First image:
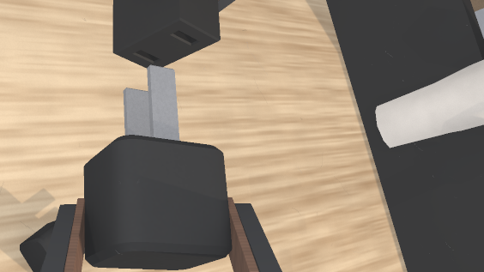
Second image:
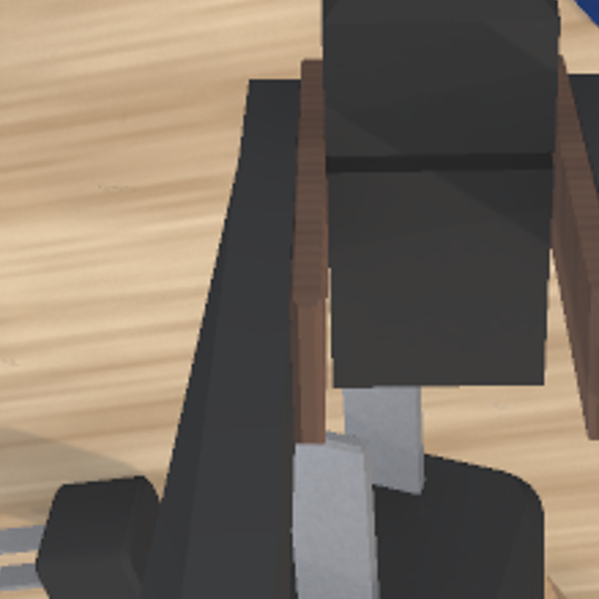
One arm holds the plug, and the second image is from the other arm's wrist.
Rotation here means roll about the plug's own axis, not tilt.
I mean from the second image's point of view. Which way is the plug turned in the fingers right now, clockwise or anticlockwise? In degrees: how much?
Anticlockwise, 26°

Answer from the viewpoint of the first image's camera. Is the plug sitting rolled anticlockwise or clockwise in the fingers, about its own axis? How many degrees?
Clockwise, 26°

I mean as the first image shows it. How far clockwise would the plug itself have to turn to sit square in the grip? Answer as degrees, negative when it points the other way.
-26

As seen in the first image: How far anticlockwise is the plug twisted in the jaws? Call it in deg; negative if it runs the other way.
-26

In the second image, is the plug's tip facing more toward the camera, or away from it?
Toward
